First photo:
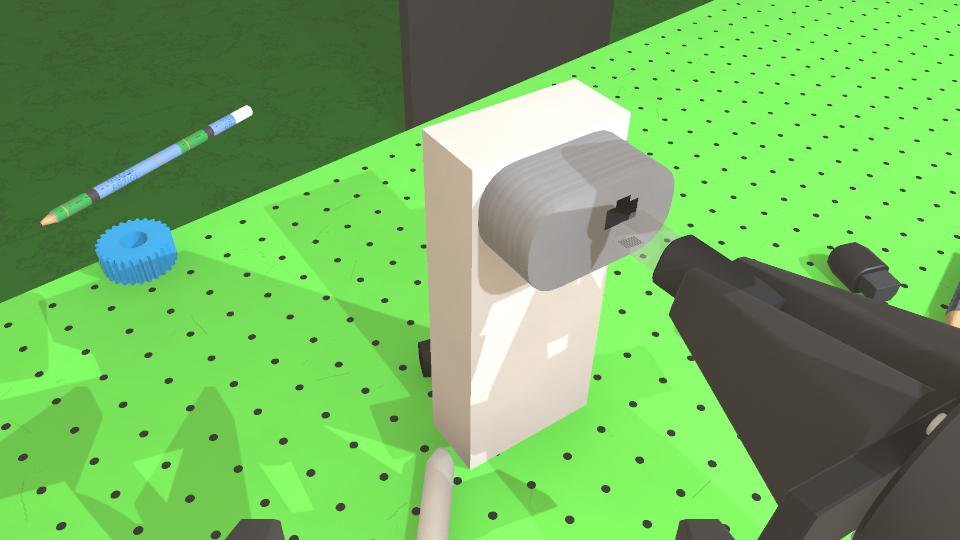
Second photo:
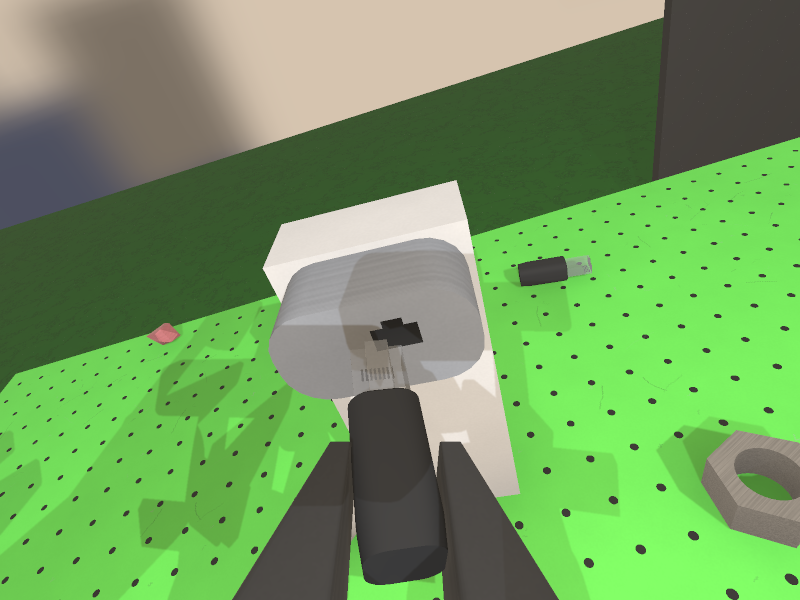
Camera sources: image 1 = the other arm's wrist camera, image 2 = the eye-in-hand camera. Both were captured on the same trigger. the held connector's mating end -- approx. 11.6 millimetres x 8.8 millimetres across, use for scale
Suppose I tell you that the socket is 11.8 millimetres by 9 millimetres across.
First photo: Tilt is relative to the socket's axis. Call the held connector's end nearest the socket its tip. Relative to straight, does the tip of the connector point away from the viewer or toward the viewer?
toward
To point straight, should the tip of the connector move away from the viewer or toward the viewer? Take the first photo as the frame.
away
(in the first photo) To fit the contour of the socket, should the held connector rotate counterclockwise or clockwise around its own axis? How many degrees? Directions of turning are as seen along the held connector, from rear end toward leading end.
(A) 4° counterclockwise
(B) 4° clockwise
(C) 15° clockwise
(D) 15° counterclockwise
D
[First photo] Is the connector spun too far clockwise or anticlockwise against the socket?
clockwise
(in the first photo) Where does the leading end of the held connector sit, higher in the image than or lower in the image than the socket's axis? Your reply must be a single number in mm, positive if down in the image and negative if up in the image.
+1.9
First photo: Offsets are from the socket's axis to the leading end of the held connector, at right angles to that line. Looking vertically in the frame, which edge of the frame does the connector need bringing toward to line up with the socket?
The top edge
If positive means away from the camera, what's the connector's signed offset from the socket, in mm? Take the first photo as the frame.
-4.4 mm
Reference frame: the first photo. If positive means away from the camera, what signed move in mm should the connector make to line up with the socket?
+4.4 mm
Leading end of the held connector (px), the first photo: (628, 227)
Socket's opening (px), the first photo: (621, 213)
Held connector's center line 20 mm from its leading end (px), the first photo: (686, 268)
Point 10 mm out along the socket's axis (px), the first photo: (646, 232)
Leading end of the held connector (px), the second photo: (376, 356)
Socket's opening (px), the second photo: (396, 336)
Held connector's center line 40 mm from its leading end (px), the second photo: (401, 535)
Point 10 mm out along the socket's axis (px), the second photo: (396, 366)
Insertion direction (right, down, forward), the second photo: [0.00, -0.60, 0.80]
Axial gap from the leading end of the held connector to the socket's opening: 7.5 mm
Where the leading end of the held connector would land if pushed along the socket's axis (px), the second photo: (377, 335)
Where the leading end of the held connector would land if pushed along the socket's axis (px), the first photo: (610, 214)
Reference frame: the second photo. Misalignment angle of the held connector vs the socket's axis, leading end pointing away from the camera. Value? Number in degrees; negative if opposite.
-2
